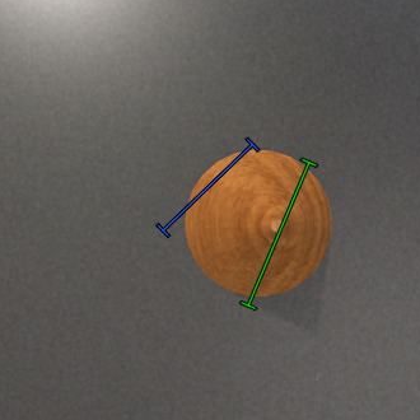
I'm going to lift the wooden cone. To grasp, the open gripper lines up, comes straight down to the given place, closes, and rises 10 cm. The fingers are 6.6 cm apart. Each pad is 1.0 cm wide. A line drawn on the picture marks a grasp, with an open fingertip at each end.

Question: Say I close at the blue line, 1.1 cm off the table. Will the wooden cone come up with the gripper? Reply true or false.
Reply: false
